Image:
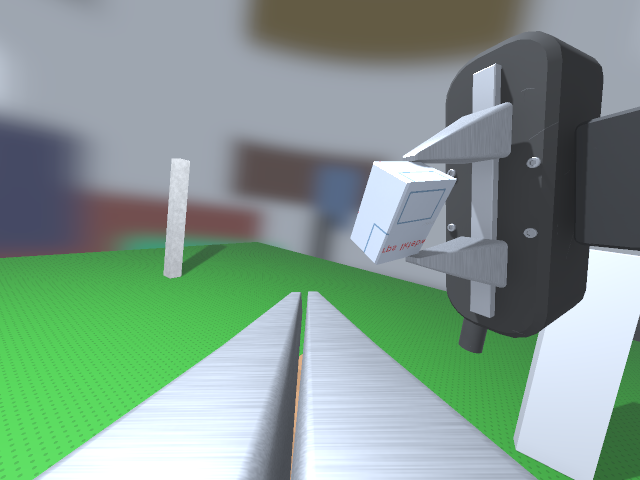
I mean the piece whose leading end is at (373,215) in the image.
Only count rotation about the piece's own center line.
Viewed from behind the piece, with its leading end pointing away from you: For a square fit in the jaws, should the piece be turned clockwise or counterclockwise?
clockwise
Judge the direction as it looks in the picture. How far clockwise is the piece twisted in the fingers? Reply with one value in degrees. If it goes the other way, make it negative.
29
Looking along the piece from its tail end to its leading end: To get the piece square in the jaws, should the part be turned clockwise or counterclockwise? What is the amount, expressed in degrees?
clockwise, 29°
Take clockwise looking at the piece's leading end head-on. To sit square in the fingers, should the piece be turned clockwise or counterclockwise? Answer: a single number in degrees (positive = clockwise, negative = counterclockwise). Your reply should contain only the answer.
-29
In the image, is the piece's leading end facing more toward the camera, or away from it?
toward
